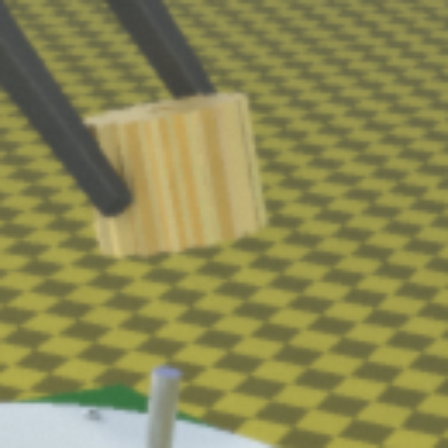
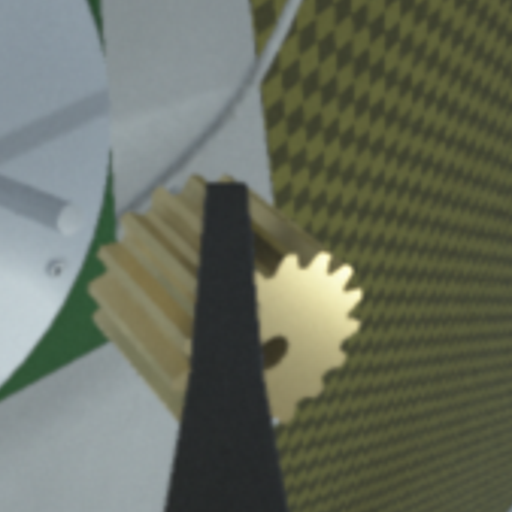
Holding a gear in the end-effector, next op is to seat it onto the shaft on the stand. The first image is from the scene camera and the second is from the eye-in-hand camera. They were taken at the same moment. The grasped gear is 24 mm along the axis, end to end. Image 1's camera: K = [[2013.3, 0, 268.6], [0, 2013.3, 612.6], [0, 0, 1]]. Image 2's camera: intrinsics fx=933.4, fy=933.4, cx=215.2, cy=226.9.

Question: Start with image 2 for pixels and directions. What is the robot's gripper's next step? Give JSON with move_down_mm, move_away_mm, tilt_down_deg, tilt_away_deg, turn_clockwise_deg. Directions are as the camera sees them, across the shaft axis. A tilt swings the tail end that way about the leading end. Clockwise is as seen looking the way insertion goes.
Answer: {"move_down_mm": 0.0, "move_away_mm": 0.0, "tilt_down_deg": -16, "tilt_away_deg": 7, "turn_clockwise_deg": 0}
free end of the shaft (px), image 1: [167, 372]
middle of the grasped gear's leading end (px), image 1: [183, 236]
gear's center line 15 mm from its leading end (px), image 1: [169, 156]
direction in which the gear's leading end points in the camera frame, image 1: [0.16, 0.93, 0.34]
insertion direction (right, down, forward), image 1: [-0.14, 0.91, 0.40]
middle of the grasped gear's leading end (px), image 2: [182, 265]
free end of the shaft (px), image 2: [70, 219]
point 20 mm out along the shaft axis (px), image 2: [152, 252]
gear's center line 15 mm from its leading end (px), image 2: [236, 318]
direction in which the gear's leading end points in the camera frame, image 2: [-0.54, -0.48, 0.69]
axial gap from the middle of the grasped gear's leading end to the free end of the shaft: 0.027 m
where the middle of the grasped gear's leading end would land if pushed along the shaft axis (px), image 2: [70, 219]
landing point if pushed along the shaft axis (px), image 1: [167, 372]
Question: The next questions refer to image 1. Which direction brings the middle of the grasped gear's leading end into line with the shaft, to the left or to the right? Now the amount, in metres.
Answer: 0.000 m
